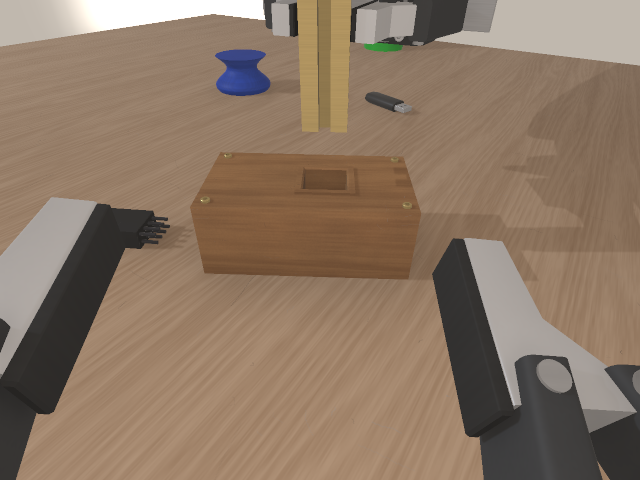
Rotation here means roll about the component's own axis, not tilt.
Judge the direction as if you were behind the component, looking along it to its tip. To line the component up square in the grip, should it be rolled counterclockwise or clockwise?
clockwise
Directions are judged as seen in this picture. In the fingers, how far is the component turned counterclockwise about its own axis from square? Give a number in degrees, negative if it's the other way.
18
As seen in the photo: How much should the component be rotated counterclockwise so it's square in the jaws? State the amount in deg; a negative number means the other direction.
-18
